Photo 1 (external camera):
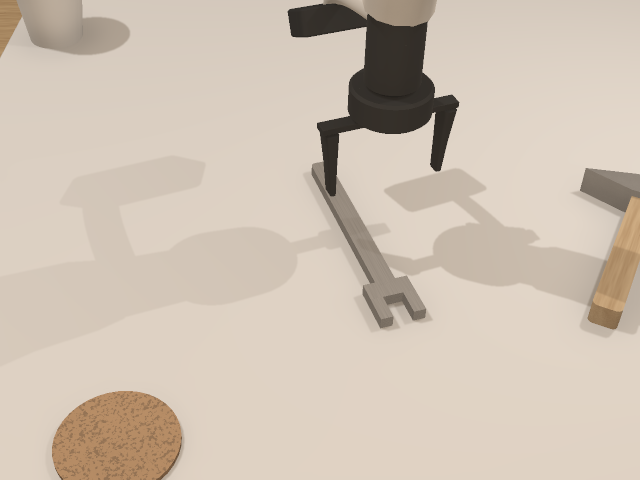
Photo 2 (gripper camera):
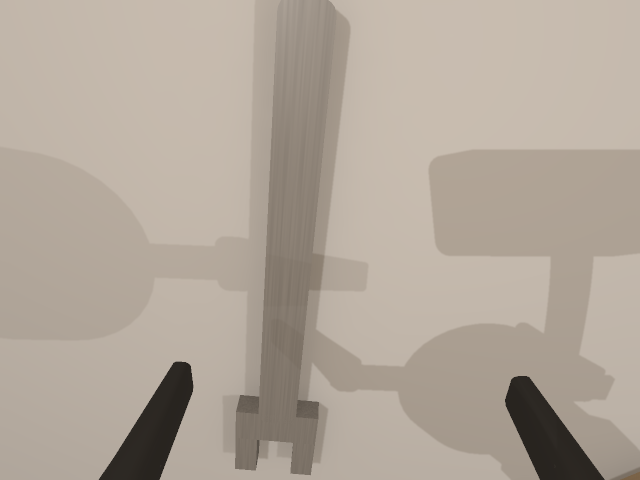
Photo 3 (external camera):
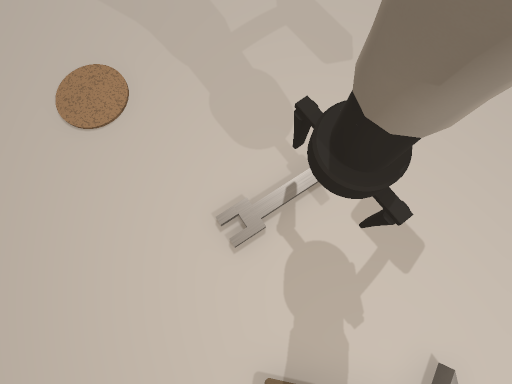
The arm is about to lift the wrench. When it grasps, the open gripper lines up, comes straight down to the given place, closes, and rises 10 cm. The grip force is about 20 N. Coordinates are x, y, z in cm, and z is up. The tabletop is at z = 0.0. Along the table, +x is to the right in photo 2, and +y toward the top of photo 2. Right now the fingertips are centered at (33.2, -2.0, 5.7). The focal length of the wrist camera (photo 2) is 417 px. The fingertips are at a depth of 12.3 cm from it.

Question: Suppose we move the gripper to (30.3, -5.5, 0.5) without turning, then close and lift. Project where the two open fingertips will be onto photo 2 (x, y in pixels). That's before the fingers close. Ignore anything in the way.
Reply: (172, 348) and (381, 357)

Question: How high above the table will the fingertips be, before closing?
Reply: 0.5 cm

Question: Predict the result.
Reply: It's held firmly, and lifts cleanly.

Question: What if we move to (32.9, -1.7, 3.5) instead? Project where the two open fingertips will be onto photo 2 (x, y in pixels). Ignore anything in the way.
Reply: (201, 320) and (476, 332)

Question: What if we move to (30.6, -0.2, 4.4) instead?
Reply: (112, 297) and (417, 310)
